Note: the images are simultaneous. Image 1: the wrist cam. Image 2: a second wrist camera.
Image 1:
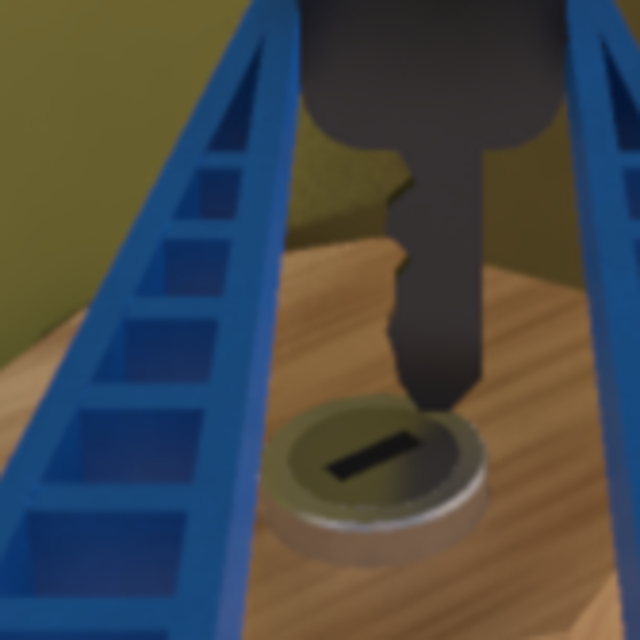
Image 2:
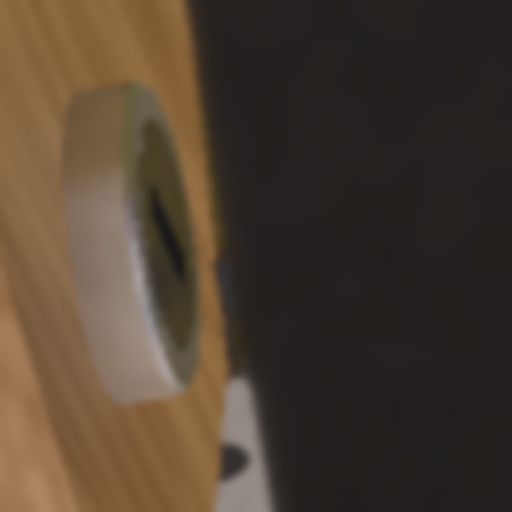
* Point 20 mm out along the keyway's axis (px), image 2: (498, 174)
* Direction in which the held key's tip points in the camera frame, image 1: [0.00, 0.95, 0.32]
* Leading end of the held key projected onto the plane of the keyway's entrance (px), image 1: (434, 420)
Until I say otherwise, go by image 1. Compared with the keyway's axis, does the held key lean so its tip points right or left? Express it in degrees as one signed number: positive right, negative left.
-2.0
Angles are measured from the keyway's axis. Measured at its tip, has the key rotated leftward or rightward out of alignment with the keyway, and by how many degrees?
Leftward, 2.0°
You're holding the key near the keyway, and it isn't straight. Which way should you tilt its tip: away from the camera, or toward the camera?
away
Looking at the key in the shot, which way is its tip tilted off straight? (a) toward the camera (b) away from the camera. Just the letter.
a
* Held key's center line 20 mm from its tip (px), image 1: (433, 182)
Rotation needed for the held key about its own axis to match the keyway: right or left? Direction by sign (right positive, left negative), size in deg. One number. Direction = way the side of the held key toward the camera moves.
36.8
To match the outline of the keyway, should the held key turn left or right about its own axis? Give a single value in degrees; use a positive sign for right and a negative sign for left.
36.8
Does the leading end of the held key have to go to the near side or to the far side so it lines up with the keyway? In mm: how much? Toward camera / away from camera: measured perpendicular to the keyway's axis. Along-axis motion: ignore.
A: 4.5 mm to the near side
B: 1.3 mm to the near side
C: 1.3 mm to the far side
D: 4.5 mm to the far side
A
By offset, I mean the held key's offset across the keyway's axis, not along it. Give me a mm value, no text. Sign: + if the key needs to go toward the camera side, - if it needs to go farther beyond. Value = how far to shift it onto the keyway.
4.5
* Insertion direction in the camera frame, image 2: [-0.98, 0.17, -0.03]
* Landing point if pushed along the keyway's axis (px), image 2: (192, 281)
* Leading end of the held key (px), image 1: (434, 405)
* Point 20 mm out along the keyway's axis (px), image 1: (361, 238)
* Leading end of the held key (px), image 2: (217, 276)
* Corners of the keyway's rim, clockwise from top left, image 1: (321, 467), (405, 429), (424, 444), (341, 483)
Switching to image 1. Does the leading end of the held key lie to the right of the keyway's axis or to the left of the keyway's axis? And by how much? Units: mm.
Right, 5.1 mm
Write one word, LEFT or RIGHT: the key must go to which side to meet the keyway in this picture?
LEFT
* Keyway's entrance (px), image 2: (166, 234)
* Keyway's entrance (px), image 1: (373, 455)
